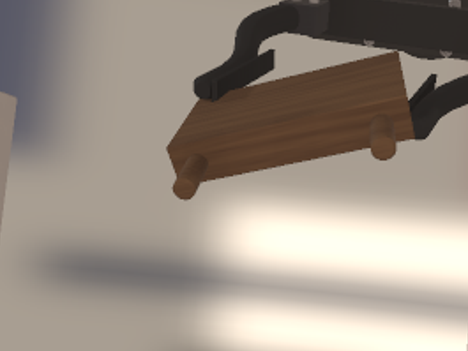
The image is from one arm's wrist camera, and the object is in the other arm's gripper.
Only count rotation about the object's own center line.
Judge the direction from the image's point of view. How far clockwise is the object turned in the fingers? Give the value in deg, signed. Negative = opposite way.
-17.8
